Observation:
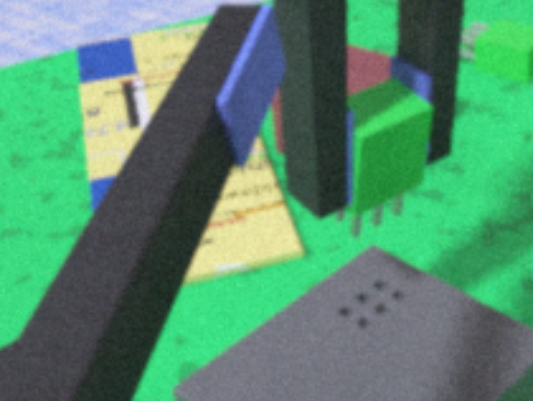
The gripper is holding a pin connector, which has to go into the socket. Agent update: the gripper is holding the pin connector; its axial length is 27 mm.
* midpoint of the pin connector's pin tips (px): (368, 215)
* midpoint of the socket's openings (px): (372, 302)
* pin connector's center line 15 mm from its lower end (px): (373, 155)
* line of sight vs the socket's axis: 49.6°

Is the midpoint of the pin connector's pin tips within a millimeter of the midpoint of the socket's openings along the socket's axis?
no
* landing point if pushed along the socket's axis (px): (373, 302)
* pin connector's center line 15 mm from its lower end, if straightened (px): (364, 149)

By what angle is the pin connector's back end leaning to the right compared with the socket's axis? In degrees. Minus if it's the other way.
6.7

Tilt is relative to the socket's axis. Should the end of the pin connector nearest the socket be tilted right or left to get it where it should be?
right

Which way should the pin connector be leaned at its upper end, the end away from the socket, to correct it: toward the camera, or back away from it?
Back away from it

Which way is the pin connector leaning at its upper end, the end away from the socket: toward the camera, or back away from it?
Toward the camera
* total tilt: 9.8°
